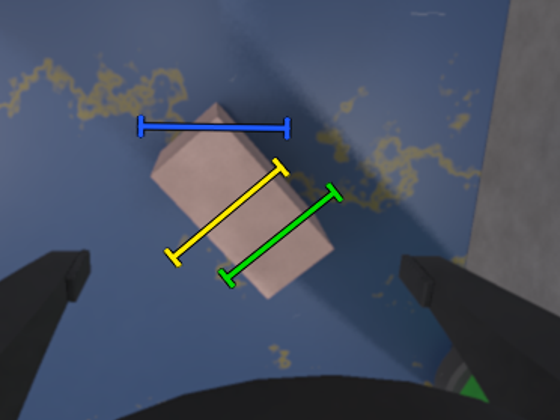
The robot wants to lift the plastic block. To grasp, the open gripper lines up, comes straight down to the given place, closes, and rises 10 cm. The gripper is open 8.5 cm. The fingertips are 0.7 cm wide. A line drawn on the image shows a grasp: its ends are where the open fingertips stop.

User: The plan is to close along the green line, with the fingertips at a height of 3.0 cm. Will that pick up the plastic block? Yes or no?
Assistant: Yes
